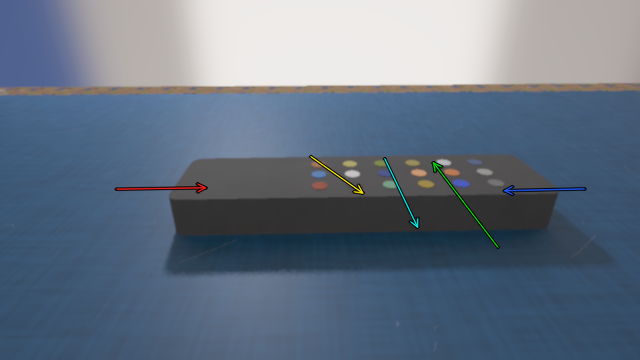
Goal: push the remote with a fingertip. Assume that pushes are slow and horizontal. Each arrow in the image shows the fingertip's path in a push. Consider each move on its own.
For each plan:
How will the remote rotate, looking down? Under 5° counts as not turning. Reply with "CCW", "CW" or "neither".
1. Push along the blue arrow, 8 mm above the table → neither
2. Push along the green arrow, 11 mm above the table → CCW
